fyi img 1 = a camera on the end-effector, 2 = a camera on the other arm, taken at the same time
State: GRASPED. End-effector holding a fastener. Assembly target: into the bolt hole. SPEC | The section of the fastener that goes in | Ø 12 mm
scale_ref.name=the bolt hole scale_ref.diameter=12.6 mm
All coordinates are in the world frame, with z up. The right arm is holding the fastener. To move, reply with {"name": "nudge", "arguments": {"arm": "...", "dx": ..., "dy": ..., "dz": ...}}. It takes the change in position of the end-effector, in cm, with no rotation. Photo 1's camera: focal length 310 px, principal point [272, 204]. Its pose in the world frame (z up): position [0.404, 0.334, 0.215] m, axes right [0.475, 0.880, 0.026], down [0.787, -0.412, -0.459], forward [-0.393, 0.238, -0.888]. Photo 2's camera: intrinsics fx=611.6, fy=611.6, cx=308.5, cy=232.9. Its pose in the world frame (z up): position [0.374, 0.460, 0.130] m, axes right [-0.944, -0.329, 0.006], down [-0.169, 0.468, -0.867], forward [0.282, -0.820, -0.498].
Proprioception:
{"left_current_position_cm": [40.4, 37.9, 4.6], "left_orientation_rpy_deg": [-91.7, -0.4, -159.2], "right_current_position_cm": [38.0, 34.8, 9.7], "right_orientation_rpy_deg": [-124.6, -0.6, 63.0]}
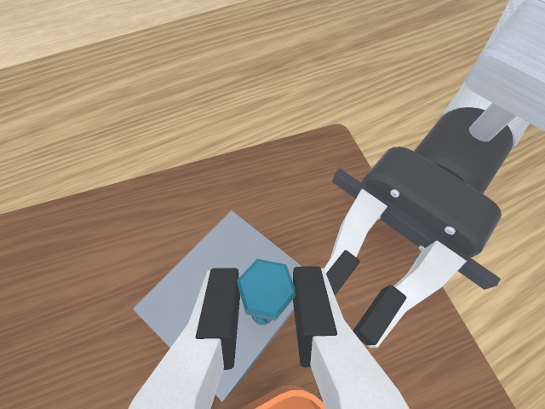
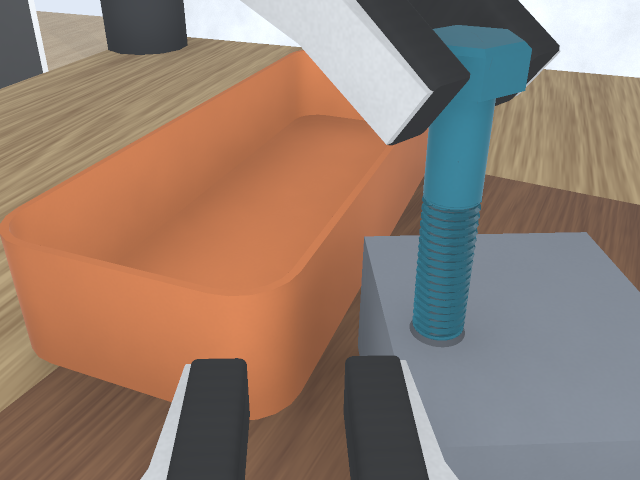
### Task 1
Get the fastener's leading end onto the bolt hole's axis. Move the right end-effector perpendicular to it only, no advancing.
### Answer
{"name": "nudge", "arguments": {"arm": "right", "dx": 0.0, "dy": 0.0, "dz": 0.0}}

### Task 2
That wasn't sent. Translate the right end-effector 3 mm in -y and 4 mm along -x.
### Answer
{"name": "nudge", "arguments": {"arm": "right", "dx": -0.4, "dy": -0.3, "dz": 0.0}}

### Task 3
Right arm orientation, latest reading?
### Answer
[-124.6, -0.6, 63.0]
